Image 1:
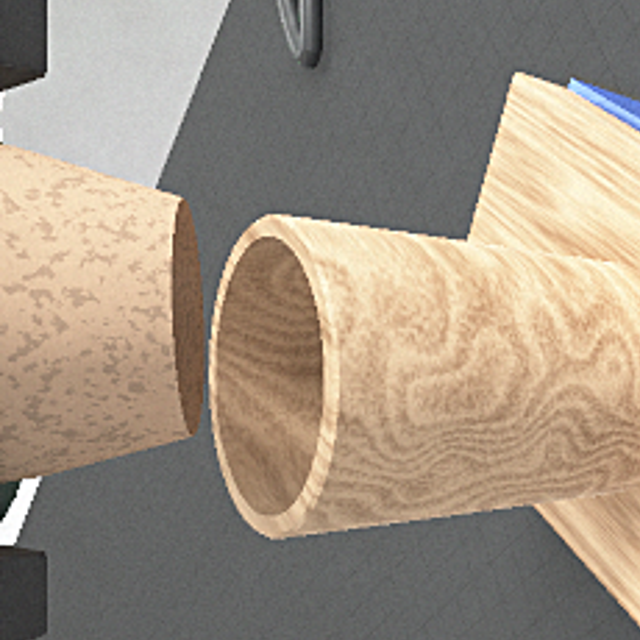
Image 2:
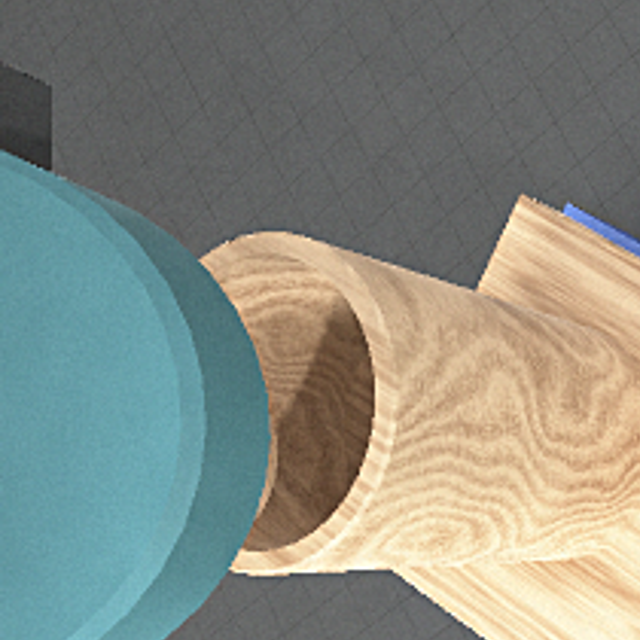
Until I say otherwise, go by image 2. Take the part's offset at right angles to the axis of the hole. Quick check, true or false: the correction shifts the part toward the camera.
True
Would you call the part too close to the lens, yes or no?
No
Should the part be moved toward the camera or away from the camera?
toward the camera
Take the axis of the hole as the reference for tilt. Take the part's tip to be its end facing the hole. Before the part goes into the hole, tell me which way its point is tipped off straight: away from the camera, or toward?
Away
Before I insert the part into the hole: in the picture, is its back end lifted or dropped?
Lifted
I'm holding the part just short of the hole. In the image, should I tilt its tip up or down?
Up
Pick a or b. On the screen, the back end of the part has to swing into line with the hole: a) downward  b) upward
a
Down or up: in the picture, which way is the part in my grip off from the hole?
down
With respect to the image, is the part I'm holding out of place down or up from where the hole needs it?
down
